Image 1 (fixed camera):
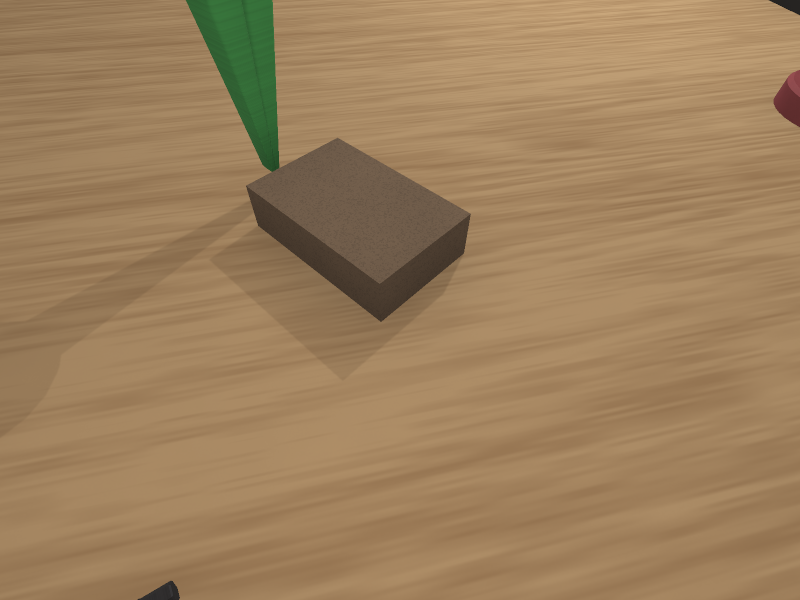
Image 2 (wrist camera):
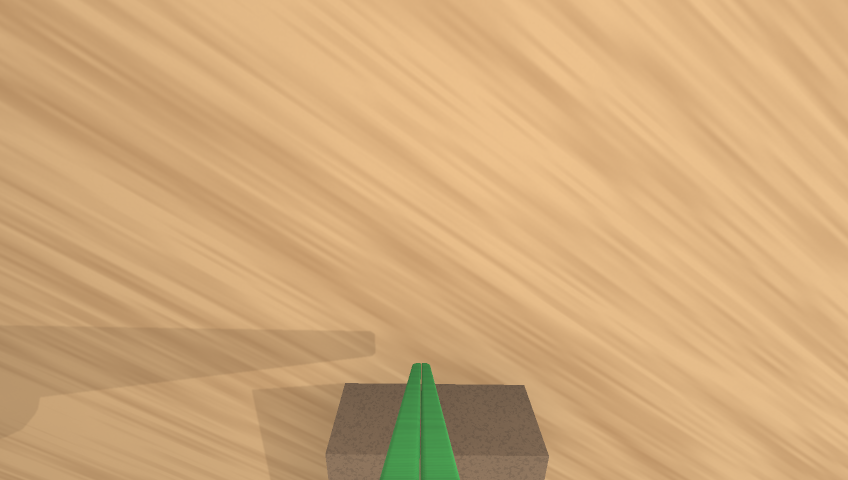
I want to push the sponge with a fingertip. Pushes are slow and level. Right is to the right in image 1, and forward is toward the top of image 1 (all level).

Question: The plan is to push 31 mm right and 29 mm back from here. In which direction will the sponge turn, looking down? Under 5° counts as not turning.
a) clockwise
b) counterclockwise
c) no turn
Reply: c
